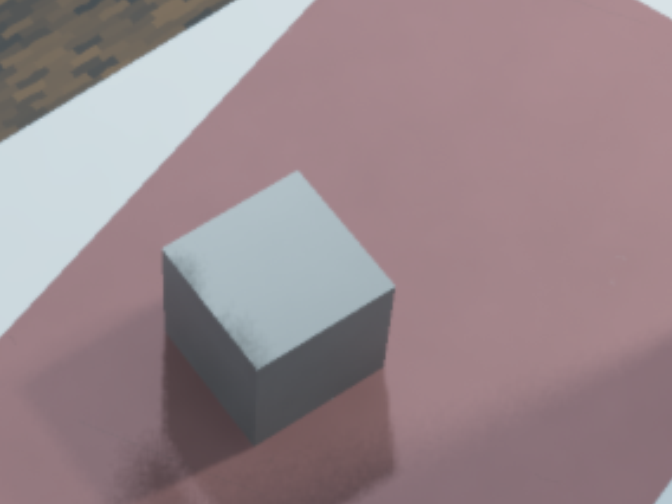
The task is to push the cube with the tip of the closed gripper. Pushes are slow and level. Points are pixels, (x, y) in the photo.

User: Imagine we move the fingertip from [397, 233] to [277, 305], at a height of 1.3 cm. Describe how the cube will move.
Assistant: It slides, and turns counterclockwise by about 40° (seen from above).
